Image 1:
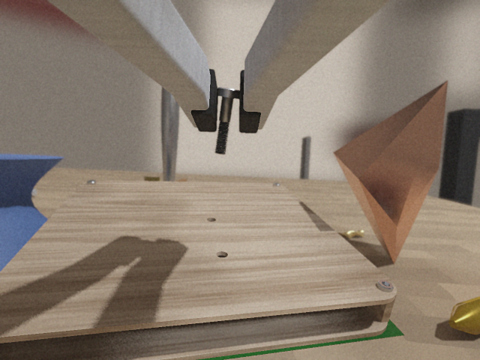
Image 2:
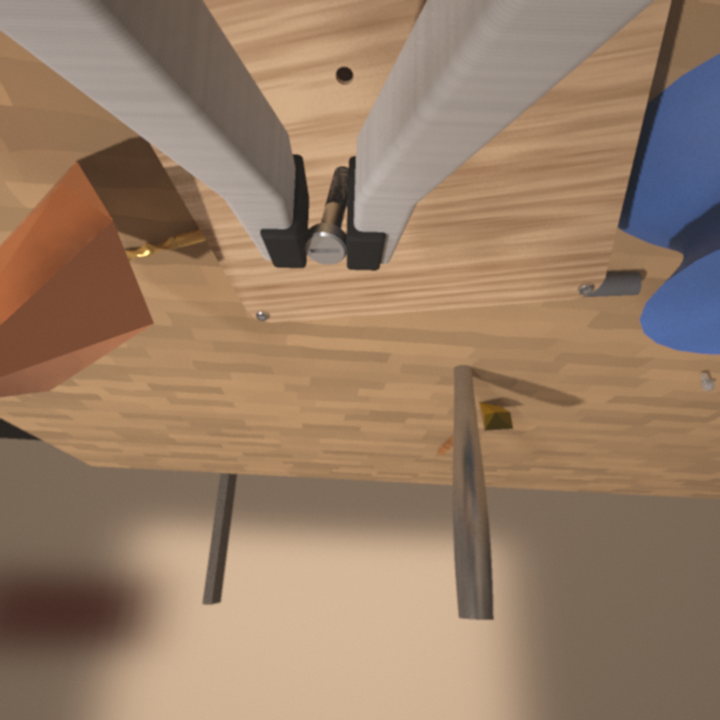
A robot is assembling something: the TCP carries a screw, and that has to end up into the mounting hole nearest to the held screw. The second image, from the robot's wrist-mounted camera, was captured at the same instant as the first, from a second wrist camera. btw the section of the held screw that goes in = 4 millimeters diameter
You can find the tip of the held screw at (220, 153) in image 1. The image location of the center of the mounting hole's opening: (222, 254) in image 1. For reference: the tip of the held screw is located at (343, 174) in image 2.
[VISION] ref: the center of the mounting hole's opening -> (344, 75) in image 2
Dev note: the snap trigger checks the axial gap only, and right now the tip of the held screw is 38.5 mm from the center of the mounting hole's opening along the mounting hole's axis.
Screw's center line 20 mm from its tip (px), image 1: (228, 92)
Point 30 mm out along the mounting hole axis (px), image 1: (228, 178)
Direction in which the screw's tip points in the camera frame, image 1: [-0.15, 0.95, 0.26]
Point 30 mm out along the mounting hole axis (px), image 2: (331, 148)
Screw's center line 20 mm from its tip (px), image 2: (325, 246)
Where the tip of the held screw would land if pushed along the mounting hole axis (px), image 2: (358, 76)
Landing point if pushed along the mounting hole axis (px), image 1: (213, 253)
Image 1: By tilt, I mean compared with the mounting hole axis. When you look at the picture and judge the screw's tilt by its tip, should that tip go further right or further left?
The tip should go further right.
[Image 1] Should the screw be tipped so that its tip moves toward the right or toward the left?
Its tip should move toward the right.
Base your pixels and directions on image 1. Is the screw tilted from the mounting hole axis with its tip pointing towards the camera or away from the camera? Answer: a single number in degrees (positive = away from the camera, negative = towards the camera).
-1
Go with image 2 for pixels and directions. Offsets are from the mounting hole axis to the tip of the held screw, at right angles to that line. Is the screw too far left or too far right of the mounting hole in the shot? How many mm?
Right, 3.3 mm
